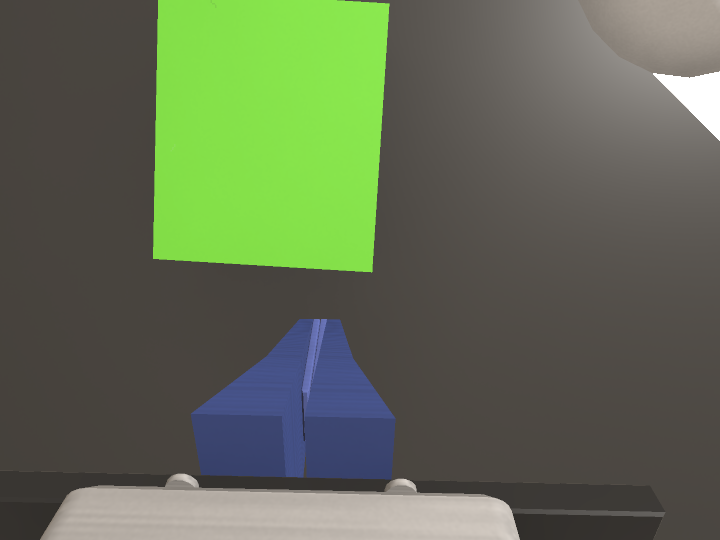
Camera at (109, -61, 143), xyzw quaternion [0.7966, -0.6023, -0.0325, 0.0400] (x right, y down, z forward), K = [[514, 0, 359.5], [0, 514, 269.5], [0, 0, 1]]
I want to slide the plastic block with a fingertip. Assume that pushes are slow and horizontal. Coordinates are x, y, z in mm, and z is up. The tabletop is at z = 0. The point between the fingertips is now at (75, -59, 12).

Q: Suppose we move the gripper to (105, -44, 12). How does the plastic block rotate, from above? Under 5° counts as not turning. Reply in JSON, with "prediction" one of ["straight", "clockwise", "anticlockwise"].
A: {"prediction": "straight"}
